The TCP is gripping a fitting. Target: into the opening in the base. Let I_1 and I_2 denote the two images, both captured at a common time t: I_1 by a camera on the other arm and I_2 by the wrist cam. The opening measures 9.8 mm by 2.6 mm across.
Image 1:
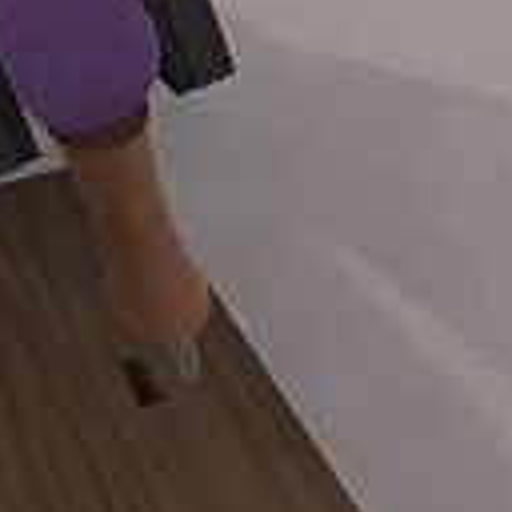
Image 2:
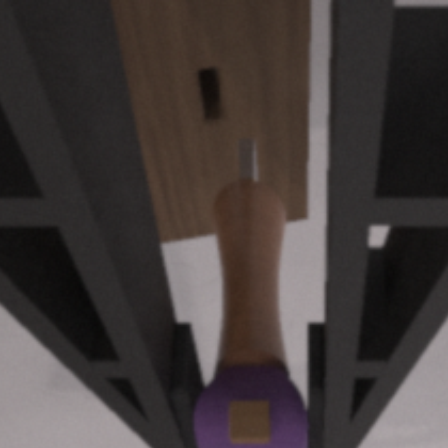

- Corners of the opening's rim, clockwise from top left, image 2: (197, 72), (217, 69), (224, 121), (205, 124)
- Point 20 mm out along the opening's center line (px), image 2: (238, 231)
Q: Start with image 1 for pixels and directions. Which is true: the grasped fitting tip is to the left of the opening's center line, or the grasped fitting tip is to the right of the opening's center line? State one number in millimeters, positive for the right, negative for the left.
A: 4.8
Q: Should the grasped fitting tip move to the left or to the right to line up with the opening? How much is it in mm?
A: Left, 4.8 mm
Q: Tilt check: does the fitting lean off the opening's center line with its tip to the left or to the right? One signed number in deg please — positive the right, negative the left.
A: 9
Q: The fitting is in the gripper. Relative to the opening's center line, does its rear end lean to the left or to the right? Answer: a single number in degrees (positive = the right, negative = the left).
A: -9
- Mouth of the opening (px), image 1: (140, 378)
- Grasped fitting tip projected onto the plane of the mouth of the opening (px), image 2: (241, 125)
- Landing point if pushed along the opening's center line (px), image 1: (187, 400)
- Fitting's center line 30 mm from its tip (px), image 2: (252, 364)
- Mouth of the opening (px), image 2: (211, 97)
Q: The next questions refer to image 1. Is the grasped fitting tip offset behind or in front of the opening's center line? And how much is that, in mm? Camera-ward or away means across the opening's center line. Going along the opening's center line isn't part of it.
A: In front, 5.6 mm
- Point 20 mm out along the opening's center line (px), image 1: (115, 223)
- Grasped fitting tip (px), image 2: (248, 159)
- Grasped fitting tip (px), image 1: (182, 359)
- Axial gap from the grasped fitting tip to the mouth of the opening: 5.4 mm
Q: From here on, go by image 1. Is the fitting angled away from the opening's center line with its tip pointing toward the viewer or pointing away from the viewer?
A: Away
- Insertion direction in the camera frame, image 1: [0.07, 0.86, 0.51]
